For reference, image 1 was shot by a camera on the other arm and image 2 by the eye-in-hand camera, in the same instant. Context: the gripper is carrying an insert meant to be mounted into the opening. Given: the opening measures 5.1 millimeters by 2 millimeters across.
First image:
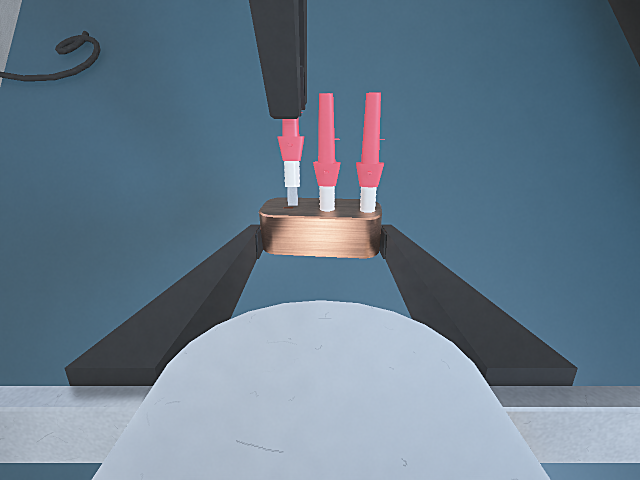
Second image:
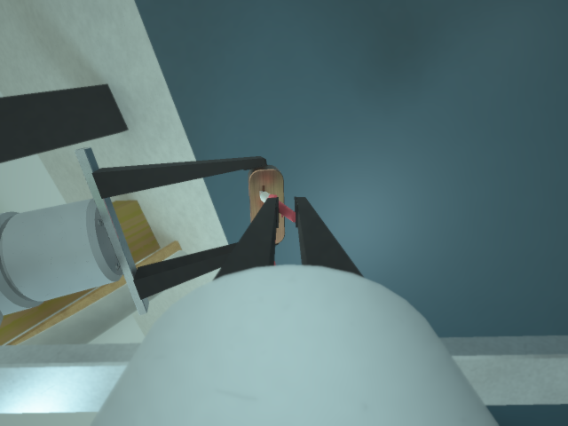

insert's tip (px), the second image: (260, 193)
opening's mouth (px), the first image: (288, 207)
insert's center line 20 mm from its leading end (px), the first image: (291, 163)
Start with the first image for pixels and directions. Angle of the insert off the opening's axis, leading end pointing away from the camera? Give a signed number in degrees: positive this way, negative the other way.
-12.9
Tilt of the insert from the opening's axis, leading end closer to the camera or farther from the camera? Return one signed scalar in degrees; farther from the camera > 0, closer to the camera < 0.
-12.9
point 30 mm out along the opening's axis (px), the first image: (283, 146)
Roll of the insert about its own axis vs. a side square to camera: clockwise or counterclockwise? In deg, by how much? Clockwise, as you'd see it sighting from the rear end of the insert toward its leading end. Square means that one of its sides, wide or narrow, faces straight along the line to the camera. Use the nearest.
Can't tell exactly from this view: somewhere between 32.0° clockwise and 15.0° counterclockwise. I'd look again from closer, or from another side.
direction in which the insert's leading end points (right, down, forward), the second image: [-0.38, -0.27, 0.89]
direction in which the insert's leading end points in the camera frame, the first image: [0.01, 0.97, 0.25]
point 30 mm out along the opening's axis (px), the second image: (267, 199)
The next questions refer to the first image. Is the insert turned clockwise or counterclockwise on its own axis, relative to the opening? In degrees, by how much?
Can't tell exactly from this view: somewhere between 6.0° clockwise and 31.0° counterclockwise. A closer look or another angle would help.
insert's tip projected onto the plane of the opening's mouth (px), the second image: (260, 193)
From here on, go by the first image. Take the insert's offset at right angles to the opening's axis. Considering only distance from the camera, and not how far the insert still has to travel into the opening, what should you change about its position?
Move it farther from the camera
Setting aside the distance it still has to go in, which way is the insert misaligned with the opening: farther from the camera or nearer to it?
Nearer
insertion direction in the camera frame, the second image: [-0.16, -0.31, 0.94]
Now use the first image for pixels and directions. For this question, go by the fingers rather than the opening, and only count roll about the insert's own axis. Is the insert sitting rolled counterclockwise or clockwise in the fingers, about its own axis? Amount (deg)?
Can't tell exactly from this view: probably between 20.0° clockwise and 17.0° counterclockwise. I'd look again from closer, or from another side.
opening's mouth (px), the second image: (263, 188)
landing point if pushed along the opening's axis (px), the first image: (293, 209)
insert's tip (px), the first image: (293, 205)
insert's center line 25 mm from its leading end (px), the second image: (272, 201)
